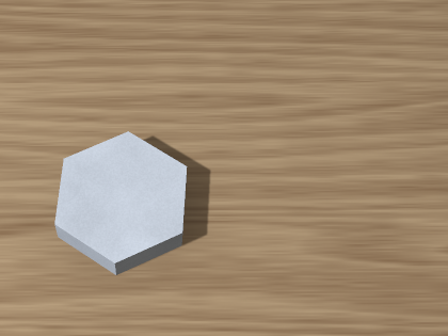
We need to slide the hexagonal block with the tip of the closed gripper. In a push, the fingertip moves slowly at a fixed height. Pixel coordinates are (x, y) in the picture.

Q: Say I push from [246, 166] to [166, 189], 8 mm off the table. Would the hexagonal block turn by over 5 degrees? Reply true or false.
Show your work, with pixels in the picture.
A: In the picture, it goes mostly left.
The center of mass is at [122, 201].
The push's line passes through the center of mass.
Pushing left, through the center of mass, slides it with almost no turn.
Answer: false
